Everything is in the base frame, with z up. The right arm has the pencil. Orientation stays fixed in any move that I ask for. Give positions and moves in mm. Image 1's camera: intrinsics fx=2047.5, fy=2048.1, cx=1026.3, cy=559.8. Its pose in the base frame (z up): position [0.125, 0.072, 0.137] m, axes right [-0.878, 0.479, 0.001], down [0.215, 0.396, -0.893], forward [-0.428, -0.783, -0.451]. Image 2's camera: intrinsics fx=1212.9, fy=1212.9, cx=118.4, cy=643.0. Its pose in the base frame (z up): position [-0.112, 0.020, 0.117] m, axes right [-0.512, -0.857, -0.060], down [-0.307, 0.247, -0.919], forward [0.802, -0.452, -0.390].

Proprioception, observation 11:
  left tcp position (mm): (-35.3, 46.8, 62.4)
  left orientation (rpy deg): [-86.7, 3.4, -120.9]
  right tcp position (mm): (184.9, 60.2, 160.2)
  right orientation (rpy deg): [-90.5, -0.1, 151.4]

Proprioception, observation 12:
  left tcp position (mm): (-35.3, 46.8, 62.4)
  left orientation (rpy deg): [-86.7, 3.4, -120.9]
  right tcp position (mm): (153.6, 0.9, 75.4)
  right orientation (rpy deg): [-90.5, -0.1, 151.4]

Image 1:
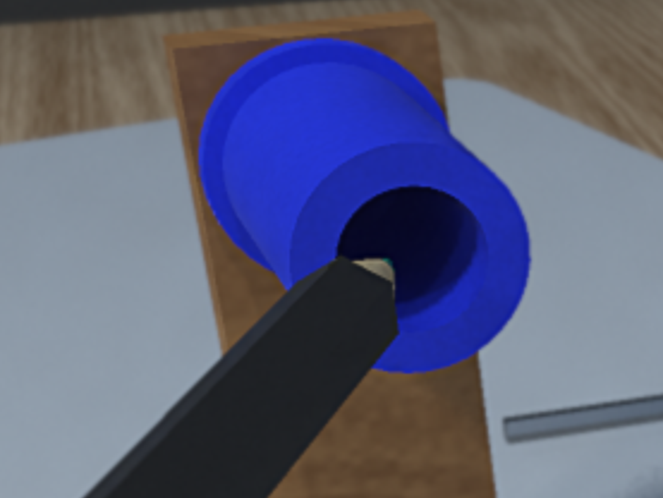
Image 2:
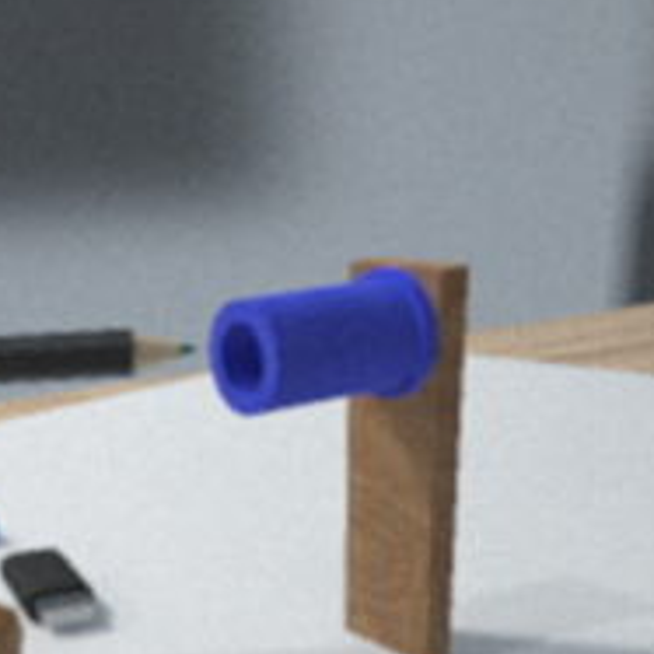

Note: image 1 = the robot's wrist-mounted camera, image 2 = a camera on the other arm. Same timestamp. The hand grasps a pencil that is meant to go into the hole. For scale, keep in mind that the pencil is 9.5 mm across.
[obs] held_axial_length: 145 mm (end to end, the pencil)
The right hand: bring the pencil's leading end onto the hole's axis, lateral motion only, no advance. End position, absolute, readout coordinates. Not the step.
(149.6, 0.9, 72.7)
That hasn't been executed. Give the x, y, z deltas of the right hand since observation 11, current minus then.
(-31.3, -59.3, -84.8)
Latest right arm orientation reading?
[-90.5, -0.1, 151.4]
